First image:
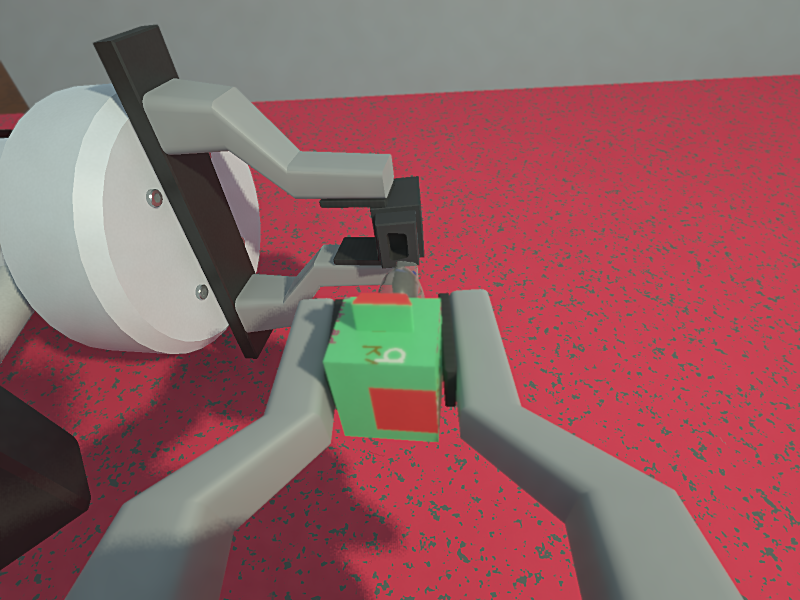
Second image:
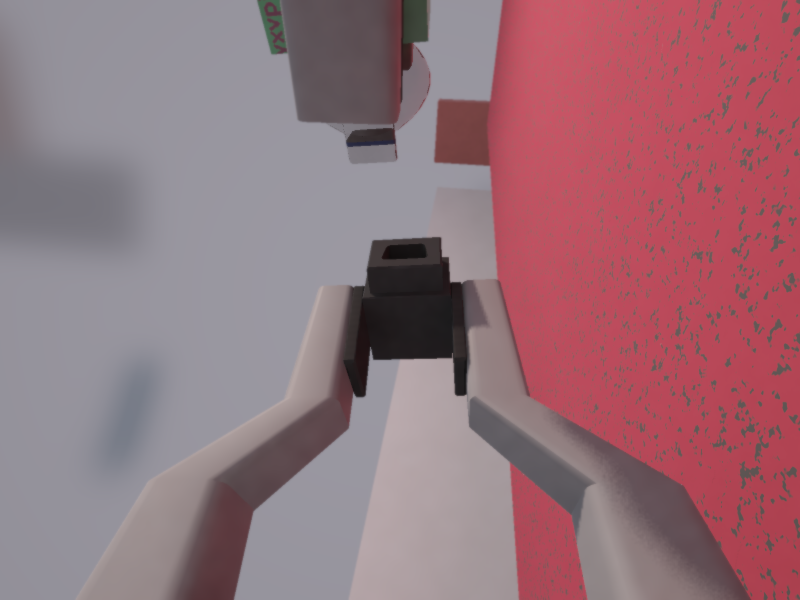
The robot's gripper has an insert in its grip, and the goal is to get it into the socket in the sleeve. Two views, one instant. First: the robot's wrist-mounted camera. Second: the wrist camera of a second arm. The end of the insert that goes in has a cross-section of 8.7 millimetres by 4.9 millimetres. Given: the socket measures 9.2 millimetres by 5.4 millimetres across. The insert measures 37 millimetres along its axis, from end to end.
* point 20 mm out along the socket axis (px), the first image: [396, 293]

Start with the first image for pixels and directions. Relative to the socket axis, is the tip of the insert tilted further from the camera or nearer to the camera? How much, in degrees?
nearer, 1 degree

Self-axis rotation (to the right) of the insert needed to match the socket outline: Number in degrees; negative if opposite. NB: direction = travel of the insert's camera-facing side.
-1
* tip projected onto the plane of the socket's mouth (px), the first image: [407, 232]
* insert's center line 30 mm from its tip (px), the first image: [390, 374]
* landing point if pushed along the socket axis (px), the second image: [385, 244]

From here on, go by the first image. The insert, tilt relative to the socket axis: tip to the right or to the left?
right
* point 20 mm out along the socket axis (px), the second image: [395, 153]
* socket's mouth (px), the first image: [398, 246]
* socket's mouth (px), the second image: [405, 251]
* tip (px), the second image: [374, 156]
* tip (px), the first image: [408, 274]

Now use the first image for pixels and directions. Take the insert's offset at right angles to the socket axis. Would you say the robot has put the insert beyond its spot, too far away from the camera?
No

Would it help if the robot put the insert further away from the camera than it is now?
Yes

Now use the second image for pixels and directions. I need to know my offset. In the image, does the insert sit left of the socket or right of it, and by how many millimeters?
Left of it, 3.8 mm

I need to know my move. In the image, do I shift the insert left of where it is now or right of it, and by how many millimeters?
Right of it, 3.8 mm
